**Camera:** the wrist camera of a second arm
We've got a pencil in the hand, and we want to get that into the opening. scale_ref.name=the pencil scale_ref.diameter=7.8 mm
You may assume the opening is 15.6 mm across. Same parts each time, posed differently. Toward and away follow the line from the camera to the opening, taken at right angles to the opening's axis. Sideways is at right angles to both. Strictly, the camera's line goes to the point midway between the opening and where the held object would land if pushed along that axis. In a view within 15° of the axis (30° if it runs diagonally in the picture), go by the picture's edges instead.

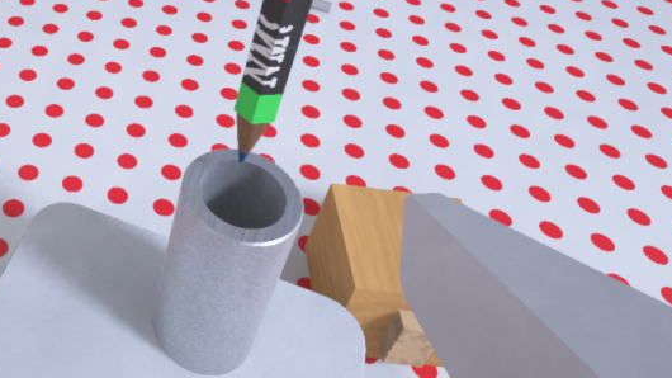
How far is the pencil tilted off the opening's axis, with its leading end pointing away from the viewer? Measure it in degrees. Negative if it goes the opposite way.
0
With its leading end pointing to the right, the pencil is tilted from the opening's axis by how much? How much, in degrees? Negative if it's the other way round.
0

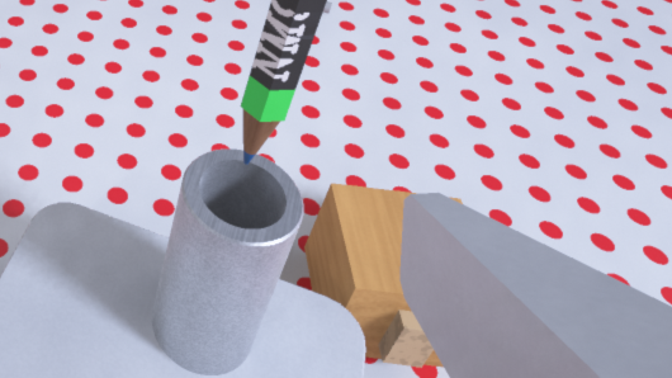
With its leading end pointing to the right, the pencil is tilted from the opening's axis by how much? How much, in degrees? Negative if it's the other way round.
-1

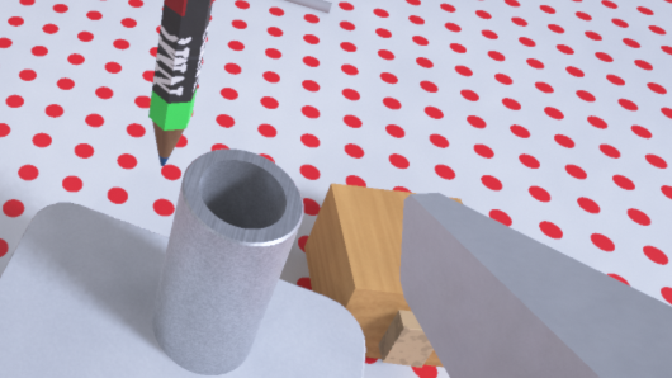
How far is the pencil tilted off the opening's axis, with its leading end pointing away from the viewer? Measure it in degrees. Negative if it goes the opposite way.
+2
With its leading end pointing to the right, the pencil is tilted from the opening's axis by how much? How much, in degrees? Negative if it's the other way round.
+1

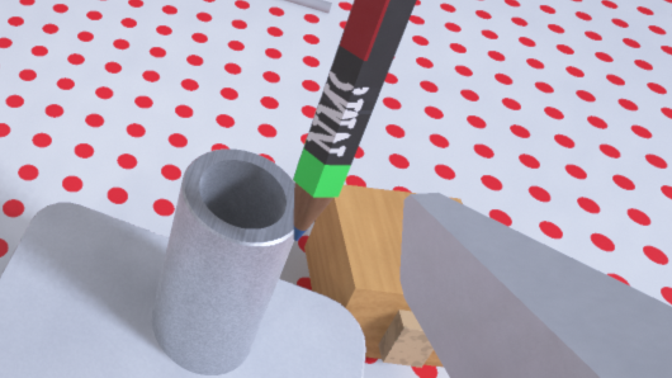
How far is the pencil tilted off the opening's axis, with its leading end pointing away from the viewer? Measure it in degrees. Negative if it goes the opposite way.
-5

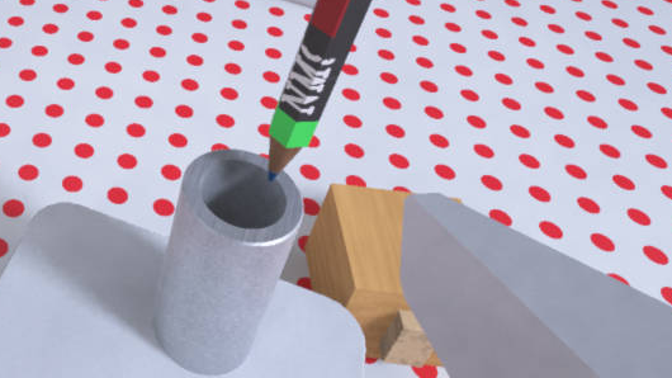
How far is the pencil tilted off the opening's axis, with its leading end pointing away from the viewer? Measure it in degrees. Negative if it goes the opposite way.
+1
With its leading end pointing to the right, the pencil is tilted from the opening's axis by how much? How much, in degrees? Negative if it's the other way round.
-2

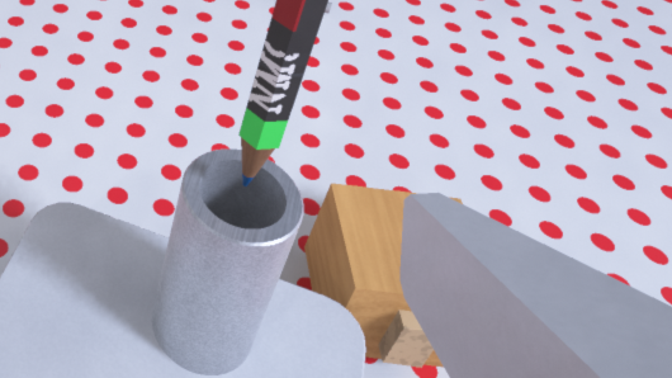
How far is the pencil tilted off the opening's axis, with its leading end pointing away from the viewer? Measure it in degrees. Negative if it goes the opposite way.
0
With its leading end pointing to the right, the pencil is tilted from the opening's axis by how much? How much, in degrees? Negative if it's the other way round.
0

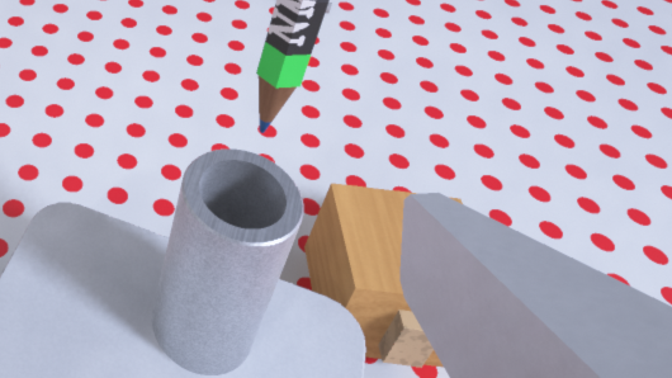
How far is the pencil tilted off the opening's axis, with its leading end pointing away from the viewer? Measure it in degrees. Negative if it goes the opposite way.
0
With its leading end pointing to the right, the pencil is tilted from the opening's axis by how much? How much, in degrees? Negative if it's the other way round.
0
